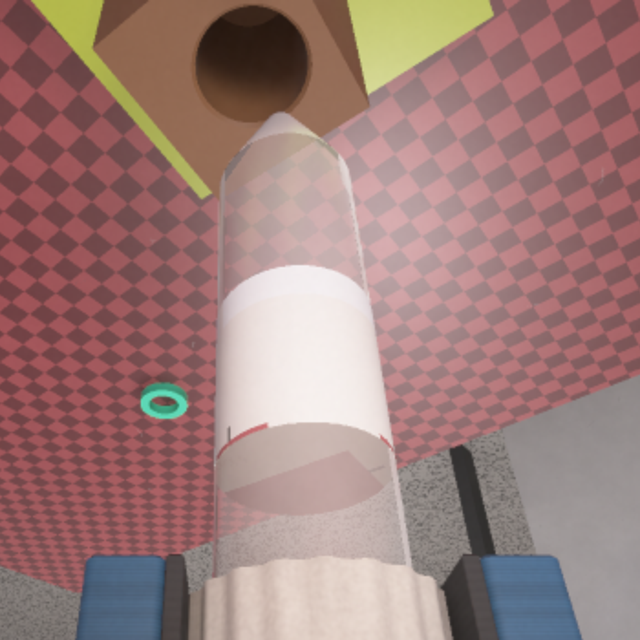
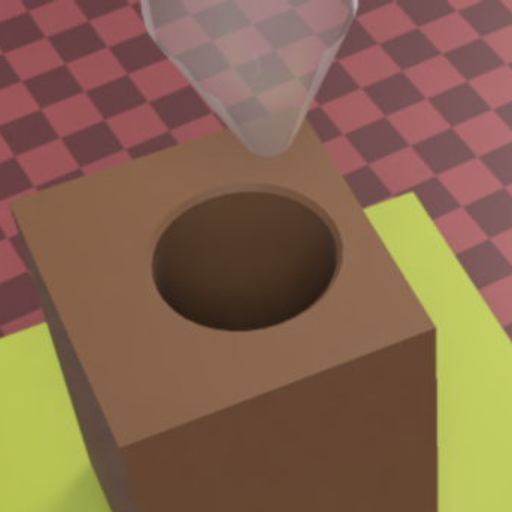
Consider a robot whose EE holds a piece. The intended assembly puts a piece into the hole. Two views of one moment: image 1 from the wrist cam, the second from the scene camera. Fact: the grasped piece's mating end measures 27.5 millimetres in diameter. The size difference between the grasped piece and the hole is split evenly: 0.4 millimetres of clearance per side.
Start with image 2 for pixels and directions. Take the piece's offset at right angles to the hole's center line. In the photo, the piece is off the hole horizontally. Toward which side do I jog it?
The left side

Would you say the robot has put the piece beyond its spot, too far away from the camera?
No

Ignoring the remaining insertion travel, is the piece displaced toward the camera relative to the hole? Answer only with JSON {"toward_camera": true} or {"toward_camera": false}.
{"toward_camera": true}
